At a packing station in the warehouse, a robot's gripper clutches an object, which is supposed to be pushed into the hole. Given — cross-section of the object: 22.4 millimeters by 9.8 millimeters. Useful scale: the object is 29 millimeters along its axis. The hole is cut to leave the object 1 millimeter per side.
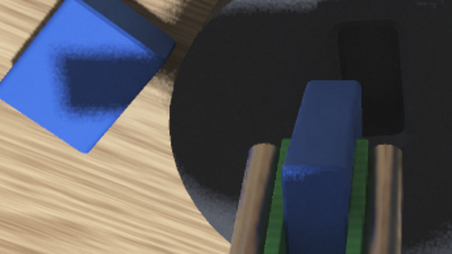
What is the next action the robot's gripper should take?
Turn the object 4° anticlockwise, as seen from its rear end. Shift the object 5.5 mm to the right and 4.1 mm toward the viewer. Then slide it straight in.

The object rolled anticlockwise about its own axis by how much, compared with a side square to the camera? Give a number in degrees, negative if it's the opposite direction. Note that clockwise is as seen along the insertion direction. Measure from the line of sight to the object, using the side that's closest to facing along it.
+12

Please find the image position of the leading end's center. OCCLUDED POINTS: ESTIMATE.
(335, 134)

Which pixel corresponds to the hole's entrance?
(371, 87)

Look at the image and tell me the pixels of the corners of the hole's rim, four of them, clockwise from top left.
(335, 31), (397, 28), (405, 139), (347, 143)

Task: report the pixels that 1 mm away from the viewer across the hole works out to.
4.6

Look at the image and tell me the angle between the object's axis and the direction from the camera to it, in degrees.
31

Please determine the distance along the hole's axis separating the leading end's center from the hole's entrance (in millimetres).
11.7

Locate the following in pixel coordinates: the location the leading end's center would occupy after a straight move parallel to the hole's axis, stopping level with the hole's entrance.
(341, 102)

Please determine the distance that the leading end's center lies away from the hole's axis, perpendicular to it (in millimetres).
6.8
